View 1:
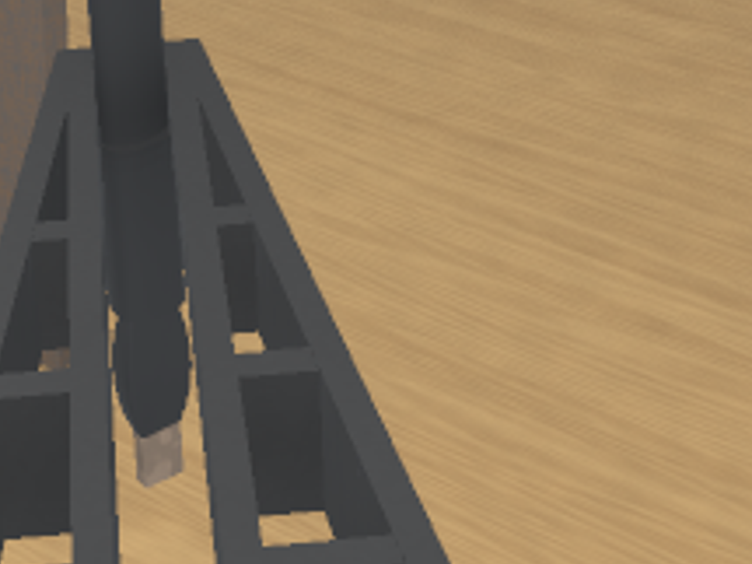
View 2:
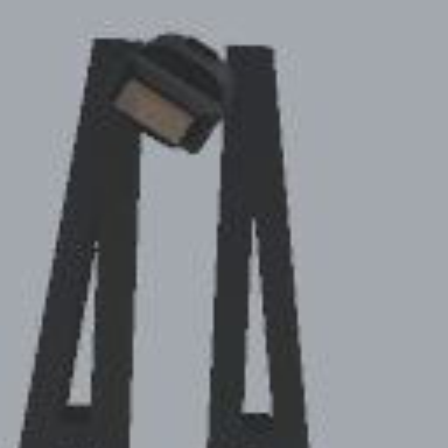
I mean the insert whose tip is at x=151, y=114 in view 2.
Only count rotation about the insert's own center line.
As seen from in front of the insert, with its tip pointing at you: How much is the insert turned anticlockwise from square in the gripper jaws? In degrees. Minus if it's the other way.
-29

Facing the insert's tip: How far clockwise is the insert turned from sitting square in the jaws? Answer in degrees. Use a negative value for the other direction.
29

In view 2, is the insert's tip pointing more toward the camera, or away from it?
toward

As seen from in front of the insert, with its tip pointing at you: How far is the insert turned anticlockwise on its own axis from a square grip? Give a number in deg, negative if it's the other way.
-29

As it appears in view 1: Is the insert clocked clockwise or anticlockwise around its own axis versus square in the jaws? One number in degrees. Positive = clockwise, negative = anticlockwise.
-29
